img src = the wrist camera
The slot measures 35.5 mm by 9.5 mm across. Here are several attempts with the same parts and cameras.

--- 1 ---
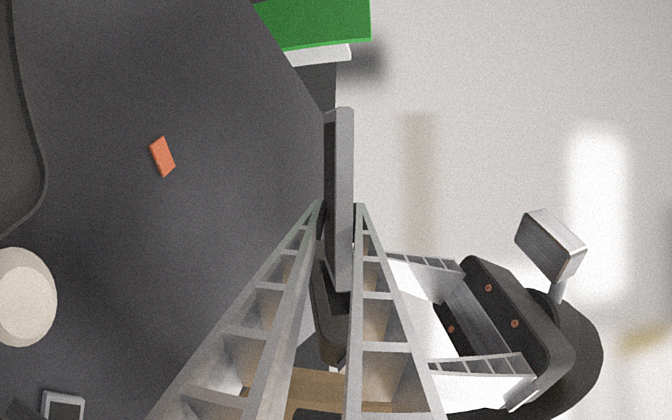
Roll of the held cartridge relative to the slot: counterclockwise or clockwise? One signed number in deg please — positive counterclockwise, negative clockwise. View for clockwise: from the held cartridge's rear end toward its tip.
0
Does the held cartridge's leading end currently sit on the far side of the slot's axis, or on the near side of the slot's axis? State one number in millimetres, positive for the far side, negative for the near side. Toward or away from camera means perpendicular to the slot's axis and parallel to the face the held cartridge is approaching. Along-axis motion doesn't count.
0
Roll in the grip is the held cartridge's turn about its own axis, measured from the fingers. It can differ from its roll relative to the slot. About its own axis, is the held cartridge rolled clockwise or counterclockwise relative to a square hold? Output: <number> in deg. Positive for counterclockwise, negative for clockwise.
14
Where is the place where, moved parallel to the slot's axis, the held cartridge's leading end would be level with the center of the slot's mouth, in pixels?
[335, 284]

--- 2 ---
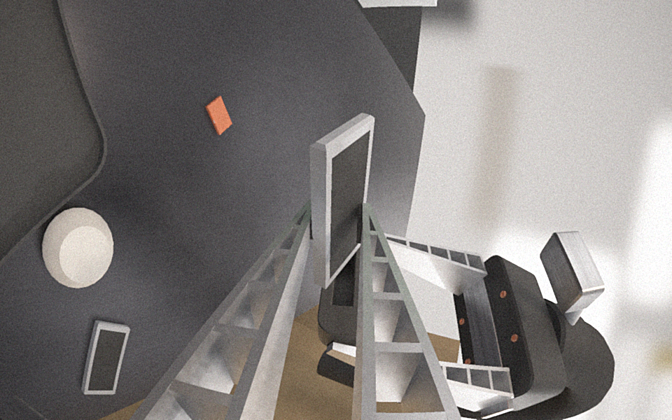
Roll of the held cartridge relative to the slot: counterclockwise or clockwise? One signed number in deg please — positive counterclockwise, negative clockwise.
-27
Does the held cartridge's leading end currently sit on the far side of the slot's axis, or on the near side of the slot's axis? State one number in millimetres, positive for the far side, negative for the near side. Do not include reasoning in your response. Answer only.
-2
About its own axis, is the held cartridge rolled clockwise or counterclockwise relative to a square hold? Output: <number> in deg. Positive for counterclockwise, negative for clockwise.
-27
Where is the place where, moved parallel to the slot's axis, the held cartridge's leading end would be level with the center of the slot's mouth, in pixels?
[338, 276]

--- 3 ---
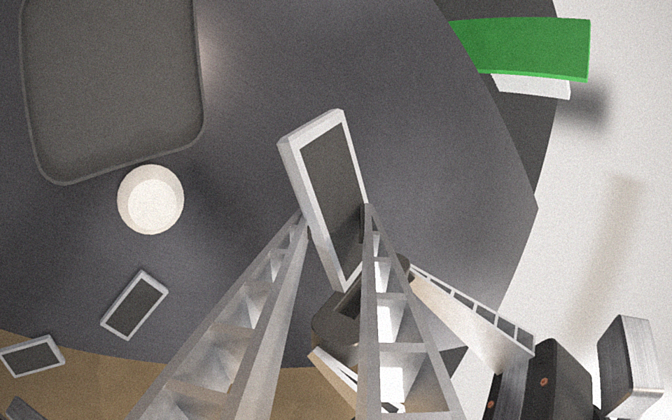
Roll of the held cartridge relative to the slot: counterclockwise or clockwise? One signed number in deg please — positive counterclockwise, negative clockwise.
-3
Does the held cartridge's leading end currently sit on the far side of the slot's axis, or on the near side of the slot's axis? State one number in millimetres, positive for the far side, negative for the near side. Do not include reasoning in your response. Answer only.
4
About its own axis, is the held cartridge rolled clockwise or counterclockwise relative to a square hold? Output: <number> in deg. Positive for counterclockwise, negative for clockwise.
-29
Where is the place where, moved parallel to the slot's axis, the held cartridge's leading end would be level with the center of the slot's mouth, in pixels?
[356, 283]
